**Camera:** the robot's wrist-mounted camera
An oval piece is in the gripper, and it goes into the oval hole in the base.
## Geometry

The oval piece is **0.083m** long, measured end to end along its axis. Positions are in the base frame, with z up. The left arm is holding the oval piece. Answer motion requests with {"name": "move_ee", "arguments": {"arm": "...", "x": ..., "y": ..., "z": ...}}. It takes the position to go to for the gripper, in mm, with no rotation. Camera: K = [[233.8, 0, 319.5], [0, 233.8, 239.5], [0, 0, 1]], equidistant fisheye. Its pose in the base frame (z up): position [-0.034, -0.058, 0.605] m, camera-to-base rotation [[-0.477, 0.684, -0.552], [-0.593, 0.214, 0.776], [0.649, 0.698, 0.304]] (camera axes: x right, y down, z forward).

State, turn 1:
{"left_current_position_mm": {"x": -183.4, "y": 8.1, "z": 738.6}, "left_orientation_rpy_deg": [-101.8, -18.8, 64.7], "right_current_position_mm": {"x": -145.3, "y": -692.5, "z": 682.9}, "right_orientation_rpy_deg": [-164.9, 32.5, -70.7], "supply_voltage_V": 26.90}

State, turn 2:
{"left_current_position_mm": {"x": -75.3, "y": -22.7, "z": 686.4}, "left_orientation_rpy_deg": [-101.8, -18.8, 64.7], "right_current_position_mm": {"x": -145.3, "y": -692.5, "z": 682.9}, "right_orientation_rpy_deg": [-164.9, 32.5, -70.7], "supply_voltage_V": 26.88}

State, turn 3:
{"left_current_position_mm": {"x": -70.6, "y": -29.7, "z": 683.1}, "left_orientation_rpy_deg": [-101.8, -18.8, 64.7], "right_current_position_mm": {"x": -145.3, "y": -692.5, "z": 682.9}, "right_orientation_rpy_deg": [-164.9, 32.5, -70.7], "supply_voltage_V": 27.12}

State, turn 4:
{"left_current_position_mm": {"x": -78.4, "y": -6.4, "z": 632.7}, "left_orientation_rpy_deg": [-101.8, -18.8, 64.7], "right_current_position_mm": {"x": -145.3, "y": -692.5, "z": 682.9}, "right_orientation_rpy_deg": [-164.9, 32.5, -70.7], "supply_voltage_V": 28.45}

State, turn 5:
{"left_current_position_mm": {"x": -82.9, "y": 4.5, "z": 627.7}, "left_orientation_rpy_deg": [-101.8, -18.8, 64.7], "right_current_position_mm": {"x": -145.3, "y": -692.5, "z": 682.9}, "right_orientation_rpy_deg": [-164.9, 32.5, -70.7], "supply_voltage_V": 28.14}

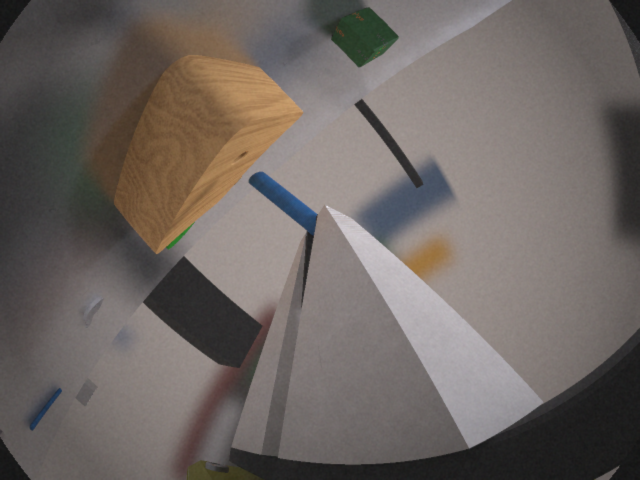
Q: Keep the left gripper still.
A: {"name": "move_ee", "arguments": {"arm": "left", "x": -82.9, "y": 4.5, "z": 627.7}}
